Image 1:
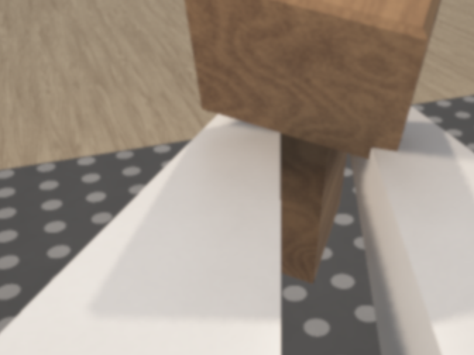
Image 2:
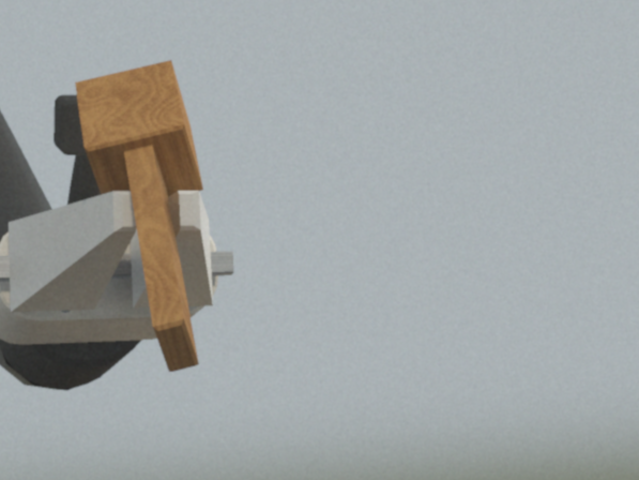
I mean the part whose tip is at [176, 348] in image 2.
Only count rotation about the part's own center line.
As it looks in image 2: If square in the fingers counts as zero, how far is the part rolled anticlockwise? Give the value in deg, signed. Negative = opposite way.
19
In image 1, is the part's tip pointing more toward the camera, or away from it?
Away
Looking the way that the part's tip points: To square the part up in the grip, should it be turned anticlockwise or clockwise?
Anticlockwise
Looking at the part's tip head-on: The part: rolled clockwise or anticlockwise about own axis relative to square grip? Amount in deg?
19 deg anticlockwise
